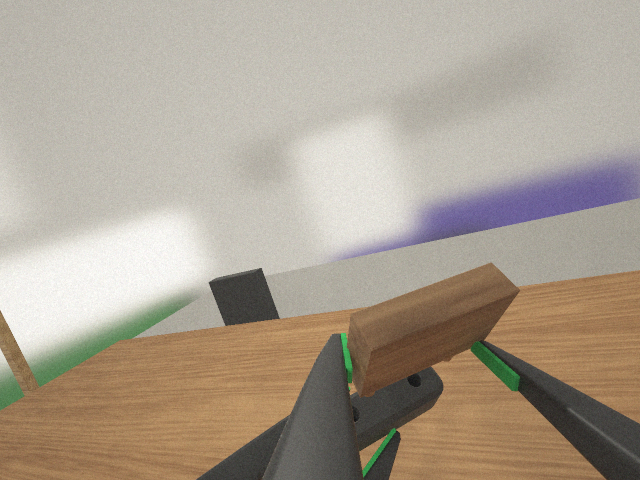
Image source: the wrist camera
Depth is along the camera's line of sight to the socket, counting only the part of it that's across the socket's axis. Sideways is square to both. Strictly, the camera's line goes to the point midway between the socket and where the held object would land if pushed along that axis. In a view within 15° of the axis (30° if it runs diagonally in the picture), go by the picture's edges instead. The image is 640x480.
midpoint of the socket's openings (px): (384, 396)
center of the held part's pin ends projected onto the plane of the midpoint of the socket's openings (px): (392, 404)
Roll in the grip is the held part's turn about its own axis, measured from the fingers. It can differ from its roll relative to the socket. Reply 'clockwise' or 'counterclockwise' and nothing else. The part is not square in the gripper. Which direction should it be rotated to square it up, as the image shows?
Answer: clockwise
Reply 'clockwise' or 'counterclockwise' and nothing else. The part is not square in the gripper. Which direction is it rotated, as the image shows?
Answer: counterclockwise
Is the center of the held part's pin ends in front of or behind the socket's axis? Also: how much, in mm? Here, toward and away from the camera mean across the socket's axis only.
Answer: 1.8 mm in front
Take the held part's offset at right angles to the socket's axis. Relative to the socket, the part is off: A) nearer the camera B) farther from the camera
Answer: A
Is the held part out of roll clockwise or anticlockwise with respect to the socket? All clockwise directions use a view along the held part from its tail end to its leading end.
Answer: clockwise
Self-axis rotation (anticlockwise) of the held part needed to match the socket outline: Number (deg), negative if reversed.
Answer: 4
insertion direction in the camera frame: [-0.04, 0.75, 0.66]
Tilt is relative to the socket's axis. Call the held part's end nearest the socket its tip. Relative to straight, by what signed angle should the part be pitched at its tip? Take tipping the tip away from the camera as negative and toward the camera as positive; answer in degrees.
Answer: +5°
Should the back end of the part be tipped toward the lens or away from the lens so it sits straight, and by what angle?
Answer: Away from the lens, 5°
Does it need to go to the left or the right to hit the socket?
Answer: left
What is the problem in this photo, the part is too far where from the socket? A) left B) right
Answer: B
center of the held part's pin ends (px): (407, 371)
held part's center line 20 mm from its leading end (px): (418, 345)
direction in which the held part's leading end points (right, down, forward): [-0.01, 0.70, 0.71]
